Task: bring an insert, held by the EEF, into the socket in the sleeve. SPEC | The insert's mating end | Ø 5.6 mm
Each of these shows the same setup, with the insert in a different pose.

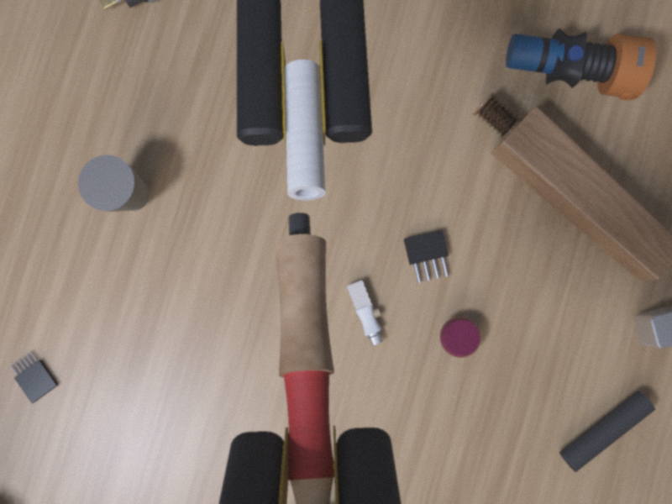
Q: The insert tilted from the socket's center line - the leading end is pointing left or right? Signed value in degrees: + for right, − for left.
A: -1

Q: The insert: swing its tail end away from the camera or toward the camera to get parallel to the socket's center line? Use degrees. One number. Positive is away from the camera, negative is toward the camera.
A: 3

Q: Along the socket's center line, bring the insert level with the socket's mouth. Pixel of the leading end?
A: (298, 193)

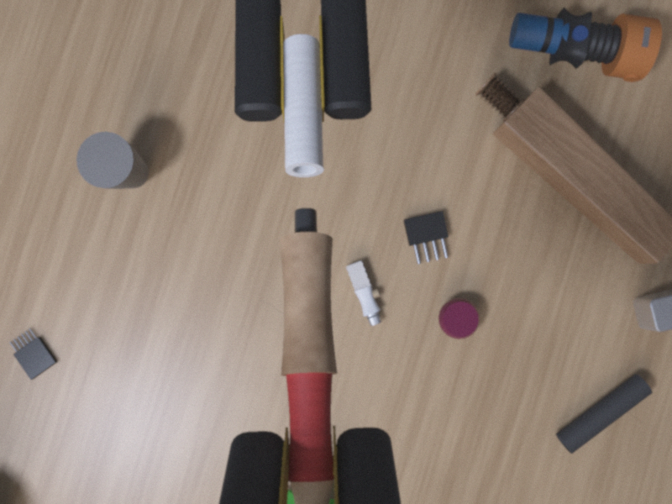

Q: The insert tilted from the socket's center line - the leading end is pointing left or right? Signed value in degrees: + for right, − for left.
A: 0

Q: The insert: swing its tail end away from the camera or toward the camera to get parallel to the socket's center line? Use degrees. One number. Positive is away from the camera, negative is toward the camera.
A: 0

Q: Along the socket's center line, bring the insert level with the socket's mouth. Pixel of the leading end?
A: (304, 167)

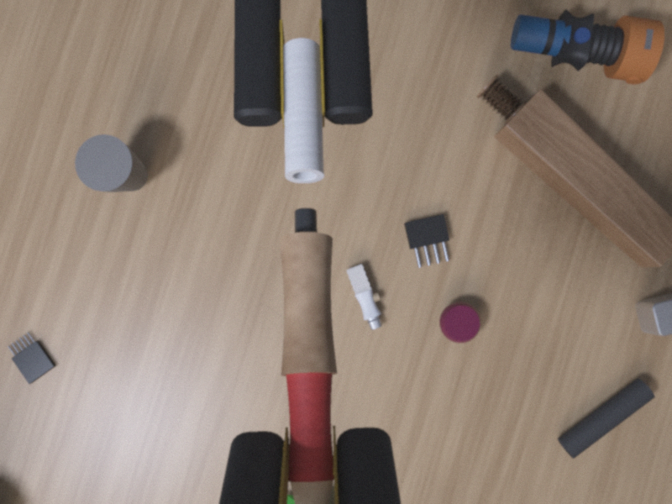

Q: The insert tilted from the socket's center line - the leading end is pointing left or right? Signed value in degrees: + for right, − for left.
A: 0

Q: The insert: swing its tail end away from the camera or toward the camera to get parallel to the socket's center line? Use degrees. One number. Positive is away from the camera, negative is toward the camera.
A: 0

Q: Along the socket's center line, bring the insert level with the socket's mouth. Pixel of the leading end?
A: (304, 176)

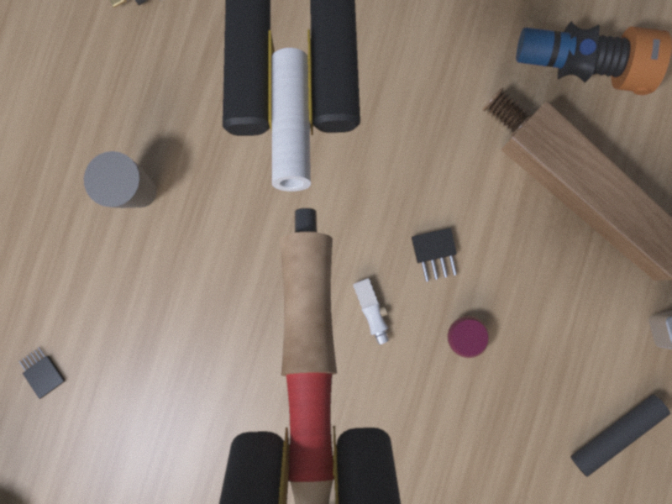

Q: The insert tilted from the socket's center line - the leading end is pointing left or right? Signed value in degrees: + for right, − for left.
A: 0

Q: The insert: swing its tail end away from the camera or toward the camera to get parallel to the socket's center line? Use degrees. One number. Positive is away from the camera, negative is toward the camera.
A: -2

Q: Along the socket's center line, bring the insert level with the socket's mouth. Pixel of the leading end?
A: (305, 182)

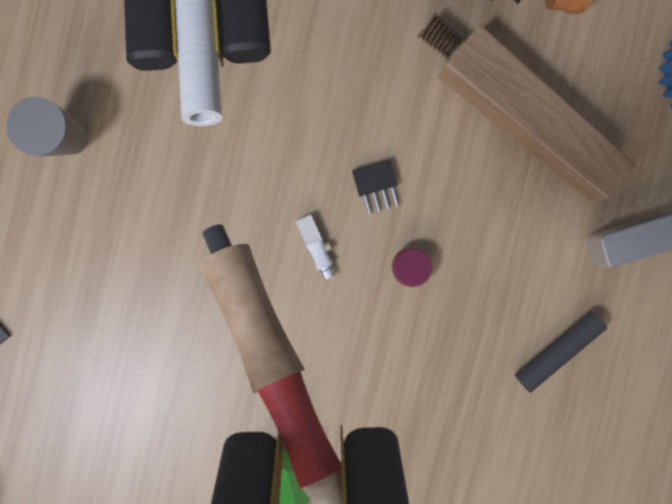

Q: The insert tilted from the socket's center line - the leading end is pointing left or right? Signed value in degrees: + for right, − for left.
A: -19

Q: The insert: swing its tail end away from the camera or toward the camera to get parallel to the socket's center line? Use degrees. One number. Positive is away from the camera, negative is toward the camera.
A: 5

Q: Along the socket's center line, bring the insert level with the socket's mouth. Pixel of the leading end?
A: (206, 124)

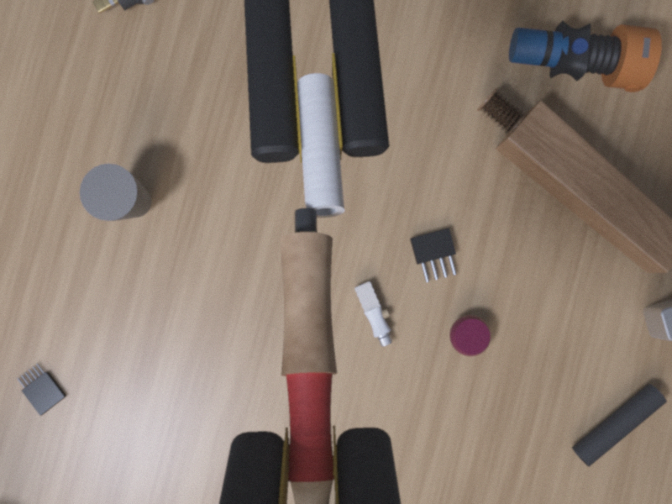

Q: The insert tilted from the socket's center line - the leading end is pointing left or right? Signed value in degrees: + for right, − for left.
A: 2

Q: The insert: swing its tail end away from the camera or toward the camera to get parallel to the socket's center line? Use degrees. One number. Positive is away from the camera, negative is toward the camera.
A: 0

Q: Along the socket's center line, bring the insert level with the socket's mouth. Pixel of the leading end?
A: (305, 210)

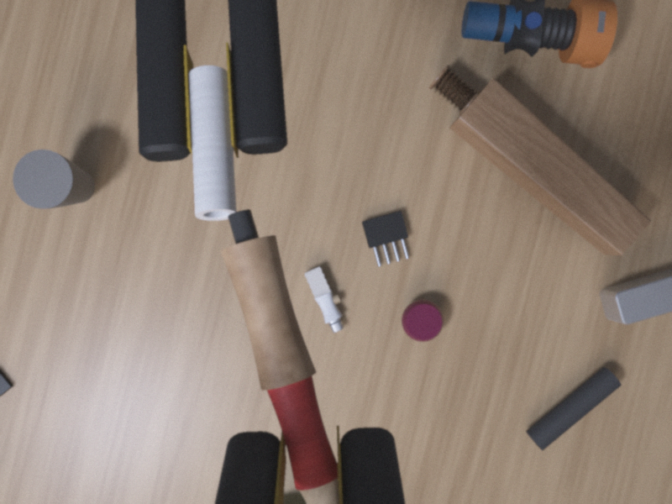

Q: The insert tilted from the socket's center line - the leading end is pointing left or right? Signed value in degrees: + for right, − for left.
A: -13

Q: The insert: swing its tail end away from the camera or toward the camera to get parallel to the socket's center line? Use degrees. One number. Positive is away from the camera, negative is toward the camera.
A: -8

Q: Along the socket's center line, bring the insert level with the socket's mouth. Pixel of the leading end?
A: (238, 206)

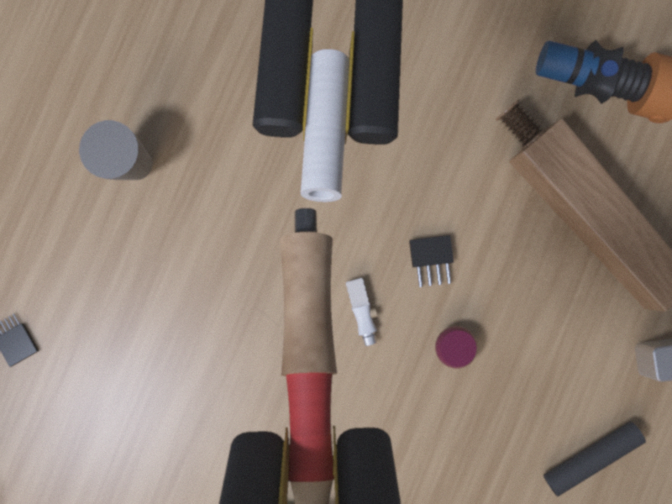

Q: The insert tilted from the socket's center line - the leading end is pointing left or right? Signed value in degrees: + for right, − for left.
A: -5

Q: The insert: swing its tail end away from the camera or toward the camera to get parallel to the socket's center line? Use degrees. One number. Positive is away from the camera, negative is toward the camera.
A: 0

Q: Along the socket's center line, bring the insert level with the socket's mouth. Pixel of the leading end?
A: (306, 203)
